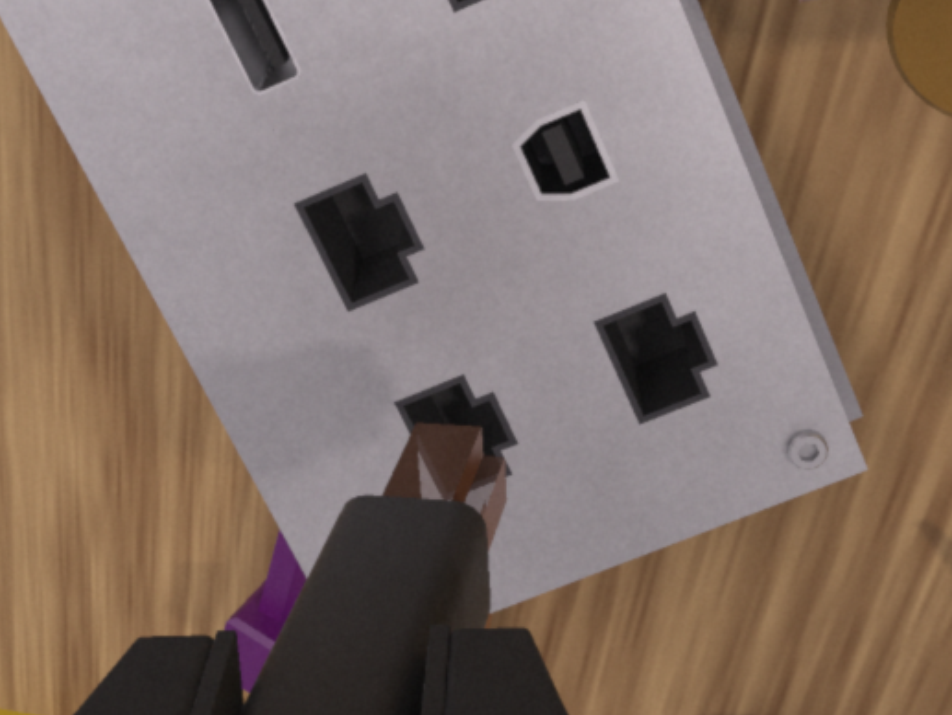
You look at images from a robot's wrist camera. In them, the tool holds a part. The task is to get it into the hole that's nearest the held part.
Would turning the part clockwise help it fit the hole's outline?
No.
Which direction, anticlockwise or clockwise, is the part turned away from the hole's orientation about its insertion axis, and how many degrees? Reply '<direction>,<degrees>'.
clockwise,21.9
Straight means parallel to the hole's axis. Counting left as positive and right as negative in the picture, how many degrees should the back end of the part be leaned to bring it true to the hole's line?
-9.6°
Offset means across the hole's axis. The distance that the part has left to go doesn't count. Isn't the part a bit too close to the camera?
Yes
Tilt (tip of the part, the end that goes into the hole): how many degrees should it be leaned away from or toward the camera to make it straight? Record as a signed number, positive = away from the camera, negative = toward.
6.6°
